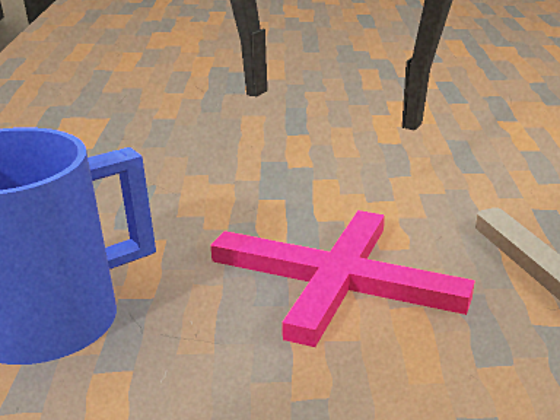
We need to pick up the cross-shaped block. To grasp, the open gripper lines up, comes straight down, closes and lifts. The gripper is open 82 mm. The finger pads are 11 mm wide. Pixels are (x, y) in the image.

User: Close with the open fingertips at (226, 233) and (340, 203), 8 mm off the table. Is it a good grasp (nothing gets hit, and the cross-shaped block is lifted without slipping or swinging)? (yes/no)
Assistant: no
